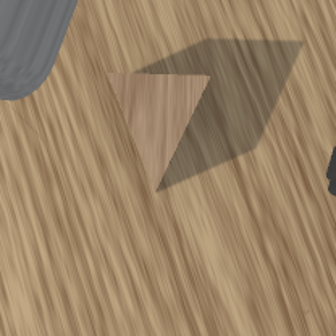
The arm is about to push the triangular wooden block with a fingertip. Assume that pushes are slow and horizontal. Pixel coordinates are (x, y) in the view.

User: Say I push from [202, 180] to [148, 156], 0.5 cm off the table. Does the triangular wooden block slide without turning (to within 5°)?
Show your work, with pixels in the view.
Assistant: In the view, it goes mostly left.
The center of mass is at [157, 116].
The push's line passes below the center of mass.
Pushing left, below the center of mass, turns it clockwise.
Answer: No.
